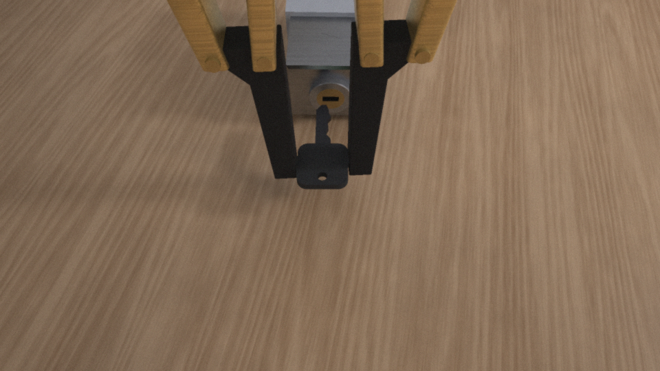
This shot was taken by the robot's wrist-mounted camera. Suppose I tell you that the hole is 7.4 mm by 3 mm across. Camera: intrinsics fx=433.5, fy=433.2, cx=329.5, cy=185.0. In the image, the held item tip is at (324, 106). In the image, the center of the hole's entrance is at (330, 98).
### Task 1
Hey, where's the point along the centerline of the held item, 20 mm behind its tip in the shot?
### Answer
(323, 141)
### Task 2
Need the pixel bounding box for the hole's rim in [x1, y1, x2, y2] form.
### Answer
[322, 96, 338, 101]
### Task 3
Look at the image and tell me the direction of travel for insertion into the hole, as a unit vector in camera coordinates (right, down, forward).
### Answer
[0.01, -0.84, 0.54]
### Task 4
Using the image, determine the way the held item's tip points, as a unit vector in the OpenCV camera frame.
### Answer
[0.01, -0.84, 0.54]
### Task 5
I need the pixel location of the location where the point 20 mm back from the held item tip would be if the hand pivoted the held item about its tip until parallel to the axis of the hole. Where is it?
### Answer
(323, 141)
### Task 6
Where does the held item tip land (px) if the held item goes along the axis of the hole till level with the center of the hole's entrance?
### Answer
(324, 98)
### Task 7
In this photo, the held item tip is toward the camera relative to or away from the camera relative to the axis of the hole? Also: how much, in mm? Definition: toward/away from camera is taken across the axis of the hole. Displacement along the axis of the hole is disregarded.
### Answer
0.5 mm toward
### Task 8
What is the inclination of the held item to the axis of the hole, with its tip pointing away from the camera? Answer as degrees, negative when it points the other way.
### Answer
0
